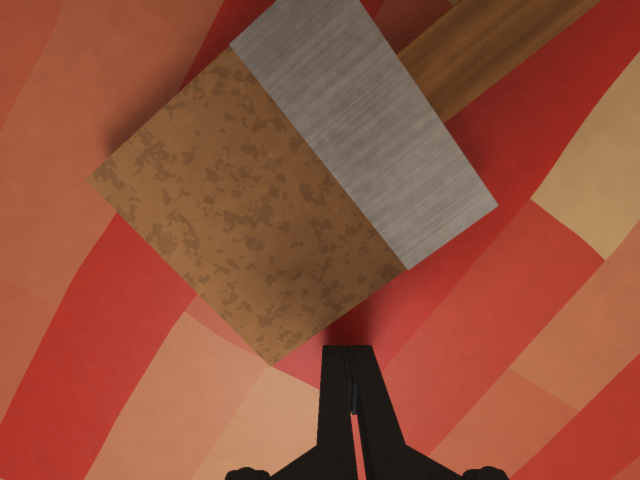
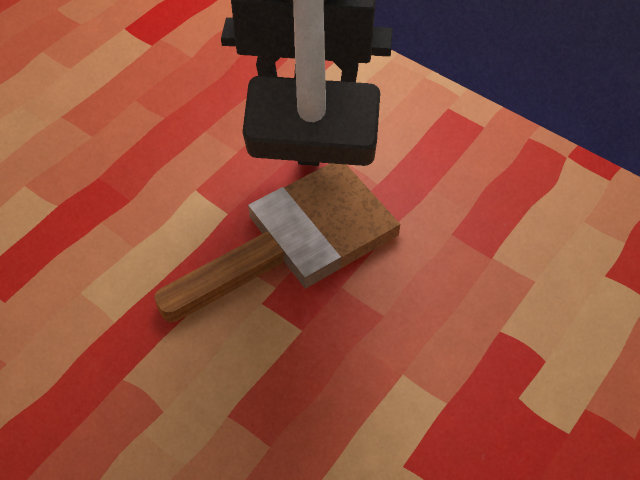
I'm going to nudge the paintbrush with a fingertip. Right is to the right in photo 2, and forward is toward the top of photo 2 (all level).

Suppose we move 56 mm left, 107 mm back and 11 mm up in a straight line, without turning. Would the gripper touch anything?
Yes.
